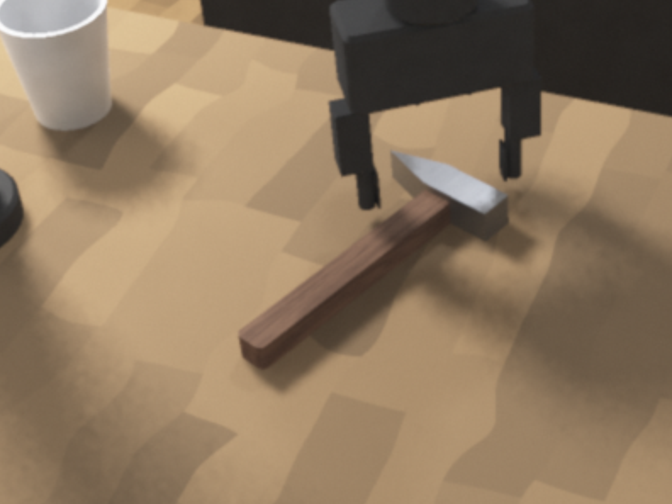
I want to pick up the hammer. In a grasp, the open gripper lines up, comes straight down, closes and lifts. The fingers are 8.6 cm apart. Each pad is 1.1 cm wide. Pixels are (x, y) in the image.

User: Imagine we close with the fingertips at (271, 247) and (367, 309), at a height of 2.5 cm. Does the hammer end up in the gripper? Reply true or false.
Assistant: false
